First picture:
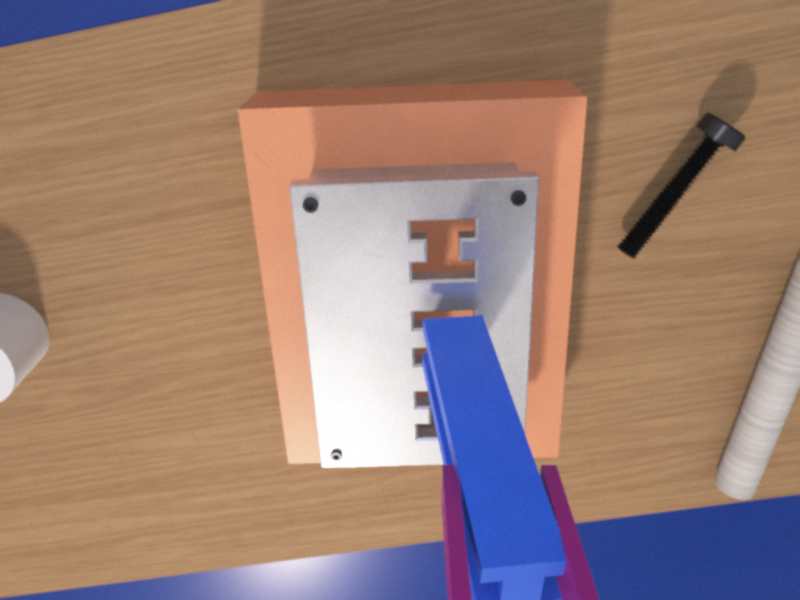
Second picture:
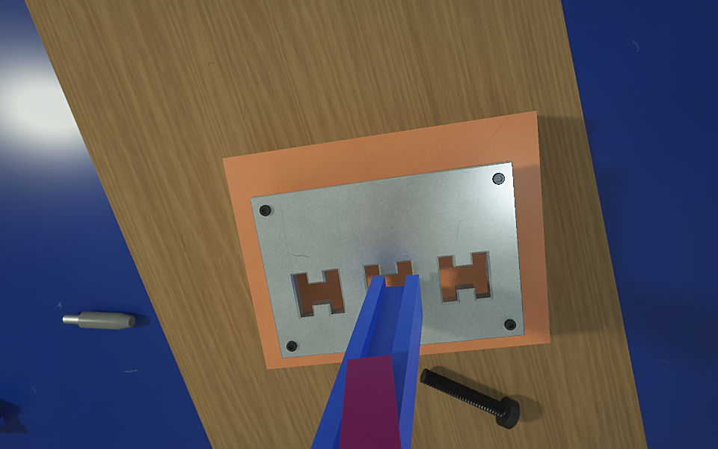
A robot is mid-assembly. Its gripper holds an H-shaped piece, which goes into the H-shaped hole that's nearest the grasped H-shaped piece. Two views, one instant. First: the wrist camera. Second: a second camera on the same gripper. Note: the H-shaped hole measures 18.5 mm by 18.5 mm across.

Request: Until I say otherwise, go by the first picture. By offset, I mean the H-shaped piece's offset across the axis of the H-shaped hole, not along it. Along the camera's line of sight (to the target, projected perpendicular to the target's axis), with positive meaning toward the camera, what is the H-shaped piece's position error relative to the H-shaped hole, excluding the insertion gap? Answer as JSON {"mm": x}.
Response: {"mm": 2.6}
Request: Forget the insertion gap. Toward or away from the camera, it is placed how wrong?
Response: Too much toward the camera
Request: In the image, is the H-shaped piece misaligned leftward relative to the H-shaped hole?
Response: No
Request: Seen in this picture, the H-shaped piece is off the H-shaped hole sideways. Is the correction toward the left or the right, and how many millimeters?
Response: Toward the left, 2.2 mm
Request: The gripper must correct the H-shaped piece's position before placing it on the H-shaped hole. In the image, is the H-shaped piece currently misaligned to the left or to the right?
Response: To the right
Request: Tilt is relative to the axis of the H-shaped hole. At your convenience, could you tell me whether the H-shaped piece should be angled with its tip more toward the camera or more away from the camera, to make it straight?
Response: Away
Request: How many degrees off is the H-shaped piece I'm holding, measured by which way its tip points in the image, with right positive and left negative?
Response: -6°
